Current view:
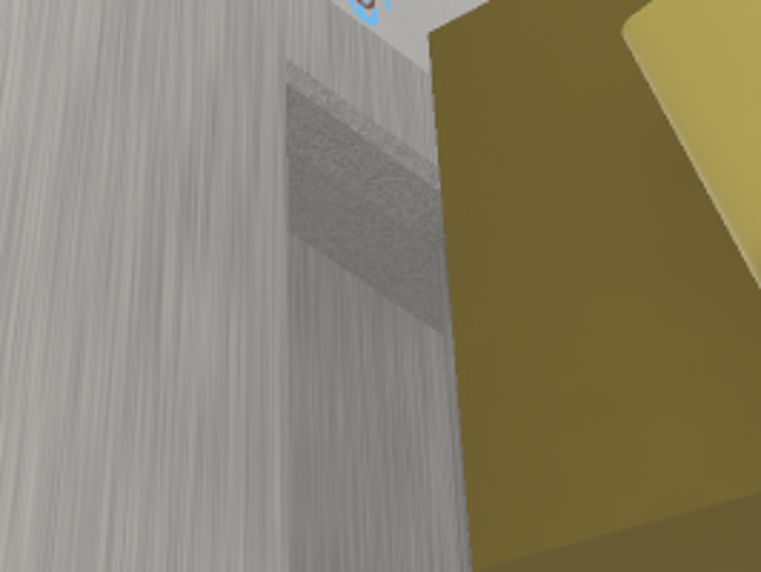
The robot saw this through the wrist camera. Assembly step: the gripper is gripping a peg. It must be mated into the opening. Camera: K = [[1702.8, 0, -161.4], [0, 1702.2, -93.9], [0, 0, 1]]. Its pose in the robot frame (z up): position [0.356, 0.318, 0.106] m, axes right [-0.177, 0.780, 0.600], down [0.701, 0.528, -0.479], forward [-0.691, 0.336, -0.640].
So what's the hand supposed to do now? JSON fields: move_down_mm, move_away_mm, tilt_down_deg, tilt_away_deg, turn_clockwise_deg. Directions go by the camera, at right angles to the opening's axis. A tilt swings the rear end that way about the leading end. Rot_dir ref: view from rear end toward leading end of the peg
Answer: {"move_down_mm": 0.0, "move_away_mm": 0.1, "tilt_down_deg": 0, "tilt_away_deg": 0, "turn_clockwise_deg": 0}

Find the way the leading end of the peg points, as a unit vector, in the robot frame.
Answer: [0.00, 0.00, -1.00]

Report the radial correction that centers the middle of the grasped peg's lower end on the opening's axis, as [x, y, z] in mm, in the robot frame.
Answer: [0.0, 0.1, 0.0]

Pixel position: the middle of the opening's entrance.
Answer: (416, 392)

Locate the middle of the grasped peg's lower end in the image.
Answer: (554, 342)

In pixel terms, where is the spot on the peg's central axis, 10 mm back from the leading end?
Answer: (708, 286)

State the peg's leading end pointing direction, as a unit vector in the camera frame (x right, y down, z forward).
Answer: [-0.60, 0.48, 0.64]

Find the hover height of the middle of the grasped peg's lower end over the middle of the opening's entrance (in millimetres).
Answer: 10.2 mm

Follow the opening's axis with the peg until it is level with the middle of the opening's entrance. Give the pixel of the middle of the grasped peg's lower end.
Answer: (416, 392)
